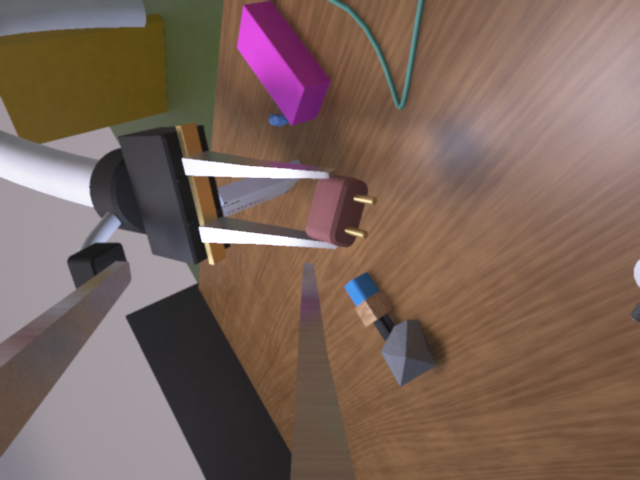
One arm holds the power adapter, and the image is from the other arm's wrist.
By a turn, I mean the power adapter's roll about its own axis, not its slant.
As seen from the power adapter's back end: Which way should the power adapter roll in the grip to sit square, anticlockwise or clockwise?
clockwise
